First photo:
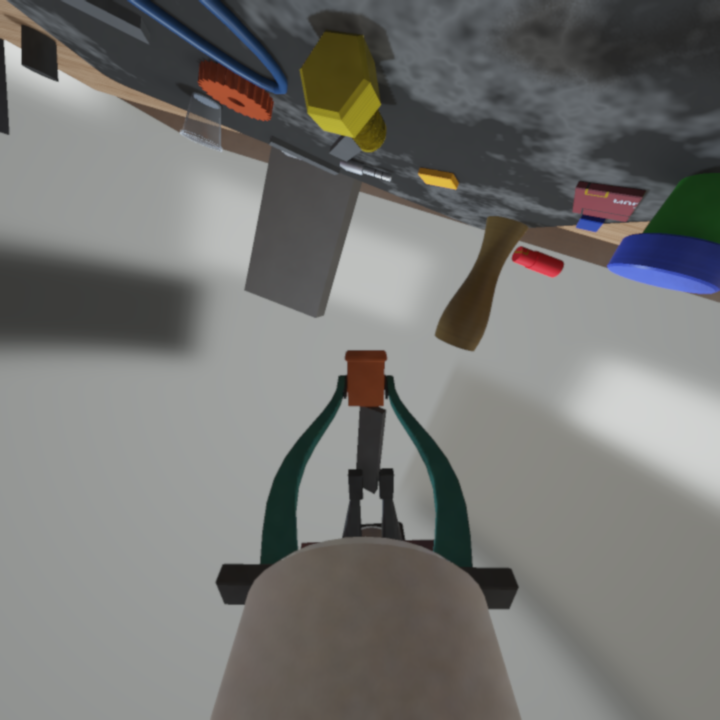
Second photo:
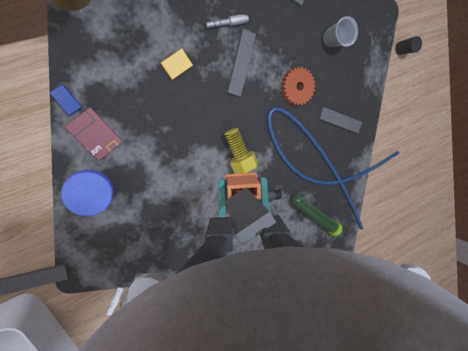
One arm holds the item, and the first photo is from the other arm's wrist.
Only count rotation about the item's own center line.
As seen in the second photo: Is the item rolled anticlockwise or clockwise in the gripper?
Anticlockwise
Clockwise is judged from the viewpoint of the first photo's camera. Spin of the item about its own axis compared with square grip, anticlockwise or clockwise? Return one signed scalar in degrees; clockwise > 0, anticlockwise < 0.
31
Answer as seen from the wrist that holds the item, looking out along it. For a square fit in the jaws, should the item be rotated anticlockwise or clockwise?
Clockwise
